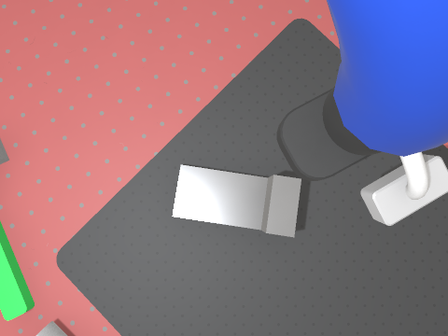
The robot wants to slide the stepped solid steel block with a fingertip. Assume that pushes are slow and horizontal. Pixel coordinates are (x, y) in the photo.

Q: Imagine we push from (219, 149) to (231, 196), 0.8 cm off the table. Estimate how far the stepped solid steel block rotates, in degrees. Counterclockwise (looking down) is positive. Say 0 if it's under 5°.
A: 30

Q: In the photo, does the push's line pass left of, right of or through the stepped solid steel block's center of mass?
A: Left of it

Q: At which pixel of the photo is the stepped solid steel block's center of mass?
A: (252, 201)

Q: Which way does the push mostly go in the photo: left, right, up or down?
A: down
